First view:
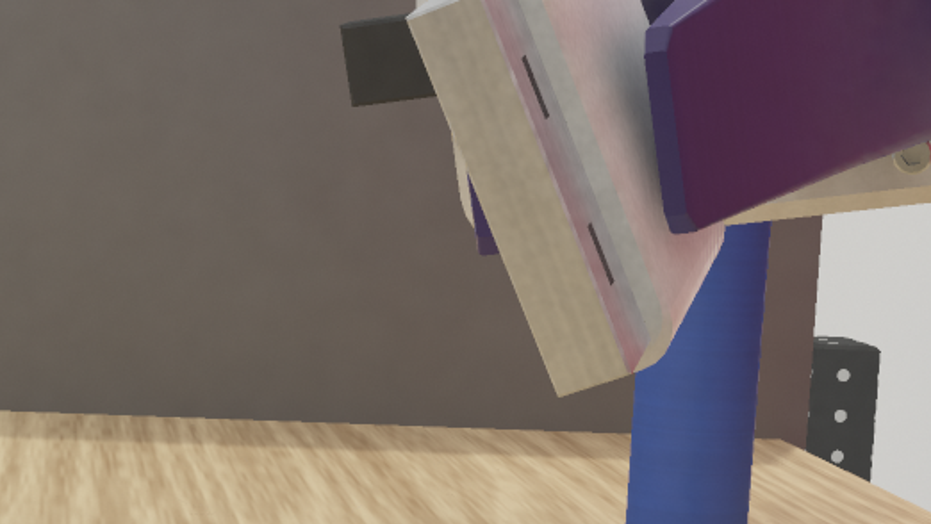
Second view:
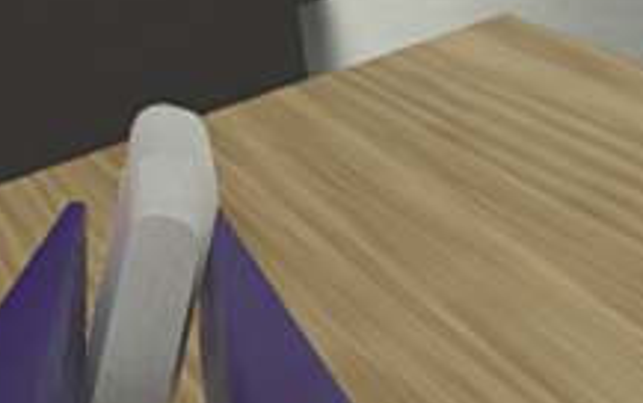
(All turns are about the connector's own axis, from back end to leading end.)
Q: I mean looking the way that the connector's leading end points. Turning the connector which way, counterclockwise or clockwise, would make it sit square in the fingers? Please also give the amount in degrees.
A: Counterclockwise, 12.9 degrees
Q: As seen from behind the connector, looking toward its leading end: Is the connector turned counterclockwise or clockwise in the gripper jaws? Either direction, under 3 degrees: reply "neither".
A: Clockwise
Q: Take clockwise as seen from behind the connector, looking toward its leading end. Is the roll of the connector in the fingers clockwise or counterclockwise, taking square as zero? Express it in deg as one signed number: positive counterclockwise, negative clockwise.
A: -12.9
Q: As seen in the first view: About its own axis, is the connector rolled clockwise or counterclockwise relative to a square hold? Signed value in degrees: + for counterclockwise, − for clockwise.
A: 12.9
